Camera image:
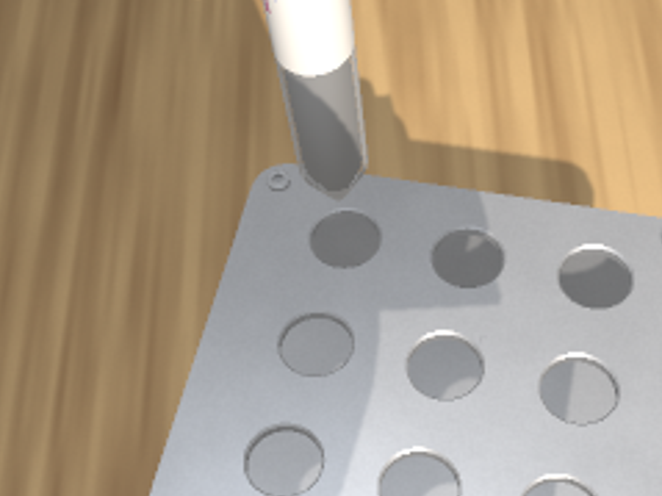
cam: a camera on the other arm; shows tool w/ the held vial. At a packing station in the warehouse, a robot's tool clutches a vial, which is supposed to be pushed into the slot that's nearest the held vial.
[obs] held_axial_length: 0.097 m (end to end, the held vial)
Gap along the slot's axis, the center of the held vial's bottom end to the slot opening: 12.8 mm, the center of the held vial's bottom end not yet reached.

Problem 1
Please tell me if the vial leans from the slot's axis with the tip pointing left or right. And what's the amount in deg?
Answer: Right, 2°
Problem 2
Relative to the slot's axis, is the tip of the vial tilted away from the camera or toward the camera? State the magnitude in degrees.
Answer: Away, 6°
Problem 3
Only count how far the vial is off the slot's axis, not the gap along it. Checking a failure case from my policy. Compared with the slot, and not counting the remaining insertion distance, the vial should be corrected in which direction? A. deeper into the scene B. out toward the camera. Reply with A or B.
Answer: B
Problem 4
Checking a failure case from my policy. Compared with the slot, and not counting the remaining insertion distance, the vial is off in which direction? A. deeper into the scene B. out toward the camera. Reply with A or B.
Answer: A
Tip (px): (338, 193)
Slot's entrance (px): (345, 237)
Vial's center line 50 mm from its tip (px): (312, 34)
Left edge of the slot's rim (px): (311, 240)
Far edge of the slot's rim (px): (342, 209)
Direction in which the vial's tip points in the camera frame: [0.10, 0.41, 0.91]
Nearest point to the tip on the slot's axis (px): (341, 200)
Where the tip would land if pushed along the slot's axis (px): (341, 230)
